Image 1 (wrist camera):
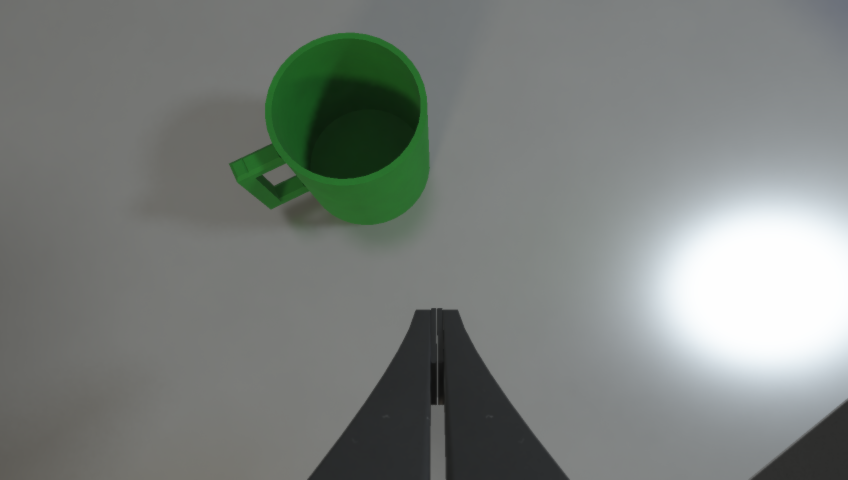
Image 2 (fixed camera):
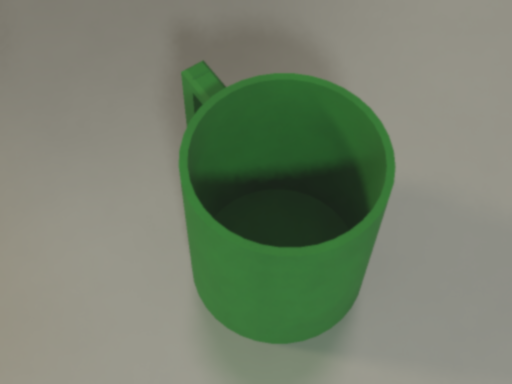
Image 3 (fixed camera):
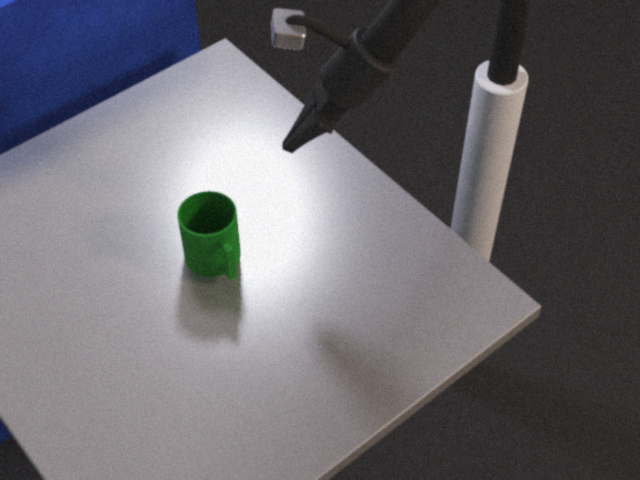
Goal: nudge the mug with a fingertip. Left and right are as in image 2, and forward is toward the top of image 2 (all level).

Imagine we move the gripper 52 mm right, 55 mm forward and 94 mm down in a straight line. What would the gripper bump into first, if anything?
Nothing
